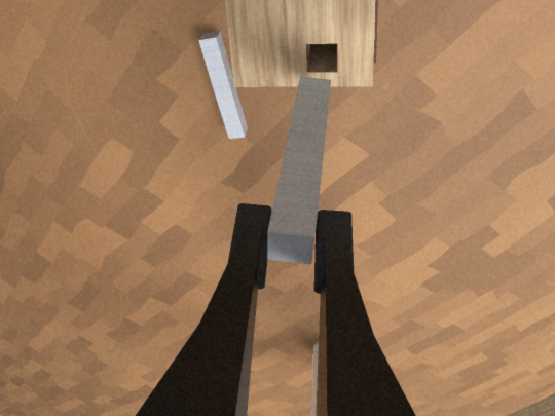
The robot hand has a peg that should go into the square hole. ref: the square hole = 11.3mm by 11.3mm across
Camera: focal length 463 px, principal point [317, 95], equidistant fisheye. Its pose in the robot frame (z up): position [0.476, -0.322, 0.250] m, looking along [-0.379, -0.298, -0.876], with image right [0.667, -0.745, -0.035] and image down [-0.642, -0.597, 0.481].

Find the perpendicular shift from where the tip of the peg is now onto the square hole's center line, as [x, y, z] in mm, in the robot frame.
[7.0, 3.2, 0.0]
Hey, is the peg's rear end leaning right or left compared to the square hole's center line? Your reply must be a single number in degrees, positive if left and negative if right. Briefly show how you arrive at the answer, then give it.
Tip at [314, 91]
50 mm back along its center line: [298, 193]
If it were straight, that would be at [306, 183]
The difference has a component of 7.1 px left
At about 3.87 px/mm, that's 7.1 / 3.87 = 1.8 mm
Its rear end leans asin(1.8 / 50) = 2° that way, so its tip points right
Final answer: 2
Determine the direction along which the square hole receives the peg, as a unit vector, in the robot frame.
[0.00, 0.00, -1.00]
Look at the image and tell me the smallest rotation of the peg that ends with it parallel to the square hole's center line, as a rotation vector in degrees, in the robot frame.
[-1, 5, 0]
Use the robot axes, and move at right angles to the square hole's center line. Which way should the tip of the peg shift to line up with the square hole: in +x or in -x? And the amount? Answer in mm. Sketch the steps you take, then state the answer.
Move right ≈ 1.8 mm, along [0.62, -0.79, 0.00]
Move away from the camera ≈ -7.6 mm, along [-0.79, -0.62, 0.00]
x: 1.8 × 0.62 + -7.6 × -0.79 = 7.1 mm
Final answer: 7.1 mm +x
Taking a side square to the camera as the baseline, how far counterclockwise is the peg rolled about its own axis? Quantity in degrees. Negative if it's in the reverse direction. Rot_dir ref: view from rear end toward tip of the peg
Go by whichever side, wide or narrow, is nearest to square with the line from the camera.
3
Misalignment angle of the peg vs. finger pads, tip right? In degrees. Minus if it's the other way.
4
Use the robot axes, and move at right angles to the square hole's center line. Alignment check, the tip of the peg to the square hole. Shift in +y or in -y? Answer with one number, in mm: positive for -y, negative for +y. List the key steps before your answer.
Move right ≈ 1.8 mm, along [0.62, -0.79, 0.00]
Move away from the camera ≈ -7.6 mm, along [-0.79, -0.62, 0.00]
y: 1.8 × -0.79 + -7.6 × -0.62 = 3.3 mm
Final answer: -3.3
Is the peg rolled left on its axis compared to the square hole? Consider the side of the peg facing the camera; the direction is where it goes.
No
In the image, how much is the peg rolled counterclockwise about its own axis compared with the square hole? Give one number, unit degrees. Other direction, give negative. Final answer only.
-6
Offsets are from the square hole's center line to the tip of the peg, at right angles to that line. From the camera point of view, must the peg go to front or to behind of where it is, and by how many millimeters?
To front, 7.6 mm
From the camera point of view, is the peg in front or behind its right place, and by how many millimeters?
Behind, 7.6 mm
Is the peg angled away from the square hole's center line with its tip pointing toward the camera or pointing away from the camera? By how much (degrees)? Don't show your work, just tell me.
4° toward
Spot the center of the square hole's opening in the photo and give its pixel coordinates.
[322, 58]
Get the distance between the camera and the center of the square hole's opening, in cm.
16.8 cm
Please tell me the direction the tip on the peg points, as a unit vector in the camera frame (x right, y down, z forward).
[0.08, -0.54, 0.84]
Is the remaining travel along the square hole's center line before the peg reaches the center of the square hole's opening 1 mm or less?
No
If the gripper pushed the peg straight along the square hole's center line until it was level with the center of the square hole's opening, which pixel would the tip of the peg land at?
[315, 76]
